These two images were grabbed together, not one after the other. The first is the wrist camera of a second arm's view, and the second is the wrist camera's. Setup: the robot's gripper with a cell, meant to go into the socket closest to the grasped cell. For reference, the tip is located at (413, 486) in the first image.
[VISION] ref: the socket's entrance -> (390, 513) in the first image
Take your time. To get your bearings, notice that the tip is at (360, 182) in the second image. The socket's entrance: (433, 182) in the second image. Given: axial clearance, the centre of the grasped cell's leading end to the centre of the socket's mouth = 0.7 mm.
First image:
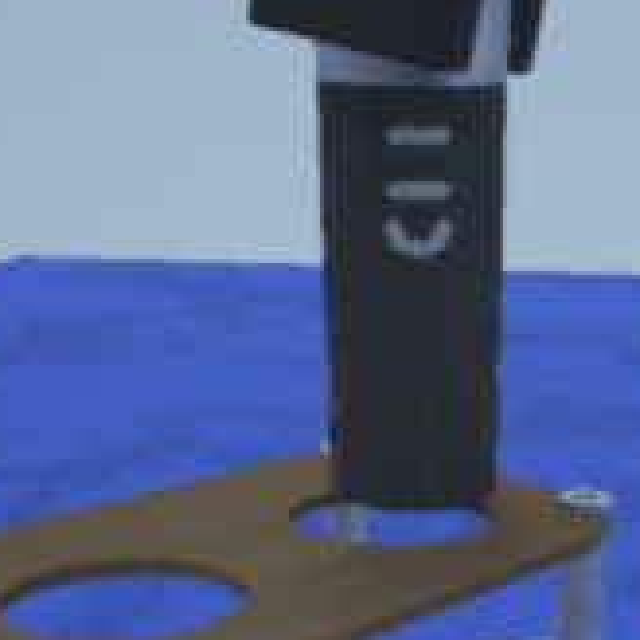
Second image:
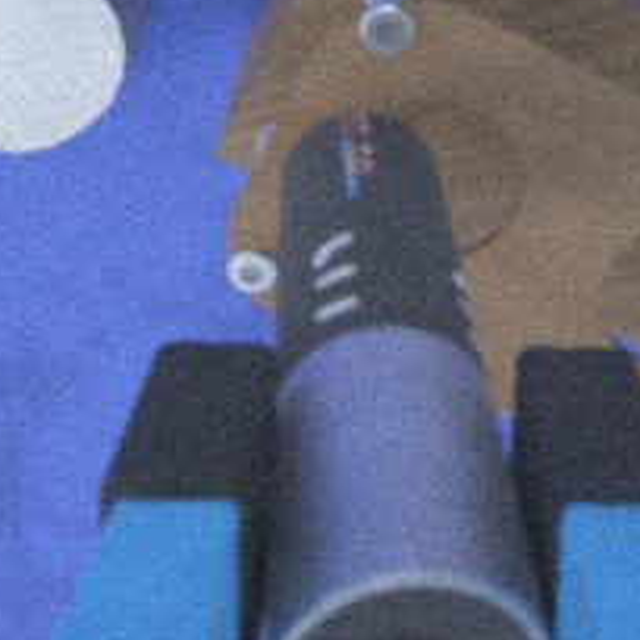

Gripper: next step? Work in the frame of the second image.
Swing the cell's rear end 3.8° left, pivoting on its tip. Shift the cell 8.5 mm right. Then push it straight in.
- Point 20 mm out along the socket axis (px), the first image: (388, 313)
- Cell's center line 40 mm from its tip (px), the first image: (411, 83)
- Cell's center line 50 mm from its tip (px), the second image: (392, 509)
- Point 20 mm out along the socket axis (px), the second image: (442, 282)
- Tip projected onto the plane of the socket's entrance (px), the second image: (360, 179)
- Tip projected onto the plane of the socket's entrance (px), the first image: (413, 492)
